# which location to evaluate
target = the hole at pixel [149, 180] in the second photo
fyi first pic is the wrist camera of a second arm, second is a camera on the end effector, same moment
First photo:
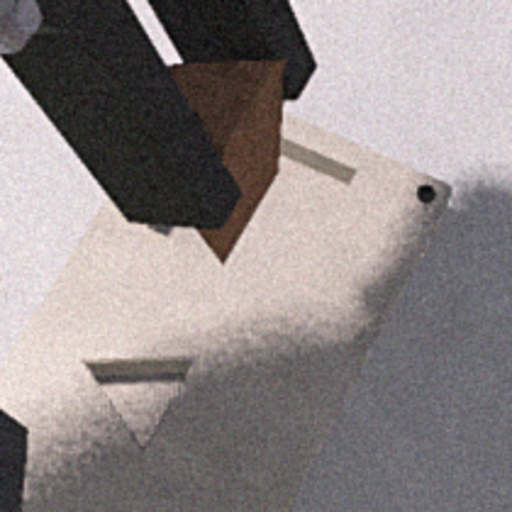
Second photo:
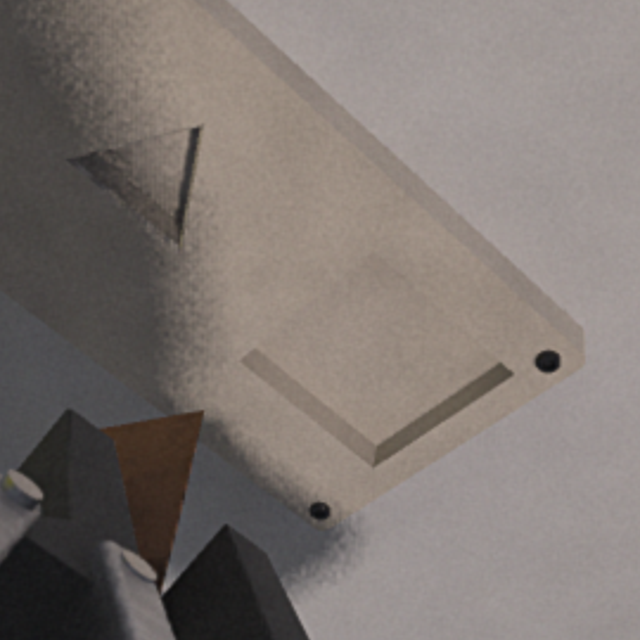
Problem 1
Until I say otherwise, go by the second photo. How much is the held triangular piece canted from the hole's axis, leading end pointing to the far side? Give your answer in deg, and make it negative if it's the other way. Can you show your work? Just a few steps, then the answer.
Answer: Leading end at [151, 450]
10 mm back along its center line: [139, 492]
If it were straight, that would be at [137, 491]
The difference has a component of 0.6 px to the near side
At about 4.32 px/mm, that's 0.6 / 4.32 = 0.1 mm
Its back end leans asin(0.1 / 10) = 1° that way, so its leading end points to the far side
So: +1
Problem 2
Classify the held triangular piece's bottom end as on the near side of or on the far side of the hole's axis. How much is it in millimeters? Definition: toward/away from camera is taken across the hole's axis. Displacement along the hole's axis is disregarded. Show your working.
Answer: The second photo: leading end at [151, 450], hole at [149, 180]
The first photo: leading end at [219, 208], hole at [141, 388]
Let g be the gap along the axis, d the offset away from the second photo's camera, and s the offset to the right in the second photo
s ≈ 17.3 mm
In the second photo it looks 38.9 mm out along the axis: 0.55 g + 0.83 d - 0.06 s = 38.9
In the first photo it looks 18.9 mm across the axis (right is positive): 0.98 d + 0.22 s = 18.9
Solving: g = 49.4 mm, d = 15.4 mm
So: Far side, 15.4 mm
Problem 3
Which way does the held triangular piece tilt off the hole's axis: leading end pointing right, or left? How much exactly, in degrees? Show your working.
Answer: Leading end at [151, 450]
10 mm back along its center line: [139, 492]
If it were straight, that would be at [137, 491]
The difference has a component of 2.2 px right
At about 6.28 px/mm, that's 2.2 / 6.28 = 0.4 mm
Its back end leans asin(0.4 / 10) = 2° that way, so its leading end points left
So: Left, 2°
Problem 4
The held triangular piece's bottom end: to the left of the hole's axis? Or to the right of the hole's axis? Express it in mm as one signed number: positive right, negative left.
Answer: +17.3
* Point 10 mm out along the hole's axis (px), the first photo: [139, 368]
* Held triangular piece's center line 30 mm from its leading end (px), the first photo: [219, 105]
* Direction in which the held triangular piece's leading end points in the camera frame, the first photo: [-0.01, 0.34, 0.94]
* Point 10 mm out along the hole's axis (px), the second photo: [136, 209]
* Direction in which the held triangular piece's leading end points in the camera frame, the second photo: [0.18, -0.69, 0.70]
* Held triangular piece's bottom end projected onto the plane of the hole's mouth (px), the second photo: [210, 280]
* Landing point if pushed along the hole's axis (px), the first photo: [216, 329]
